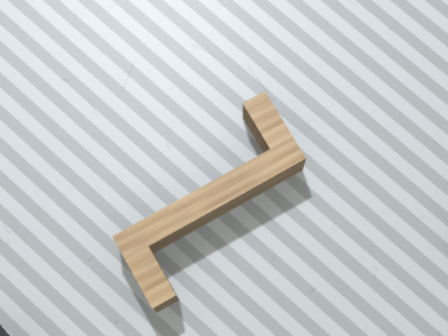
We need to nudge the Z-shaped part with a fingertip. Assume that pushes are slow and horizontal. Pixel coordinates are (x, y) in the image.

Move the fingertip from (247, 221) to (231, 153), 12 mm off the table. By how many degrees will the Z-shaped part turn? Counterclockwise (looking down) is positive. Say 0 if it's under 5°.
22
